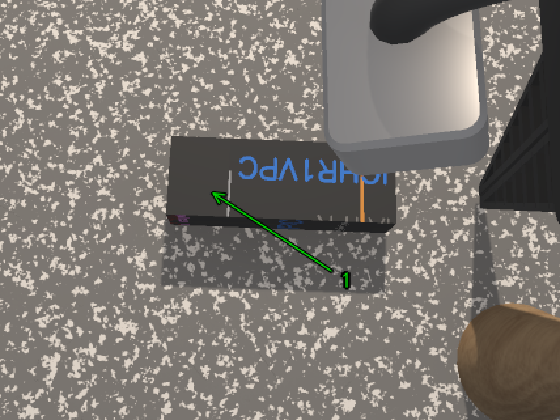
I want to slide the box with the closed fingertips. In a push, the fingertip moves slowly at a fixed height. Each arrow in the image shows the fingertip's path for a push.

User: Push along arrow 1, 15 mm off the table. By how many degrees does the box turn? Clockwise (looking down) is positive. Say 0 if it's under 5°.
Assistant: 17
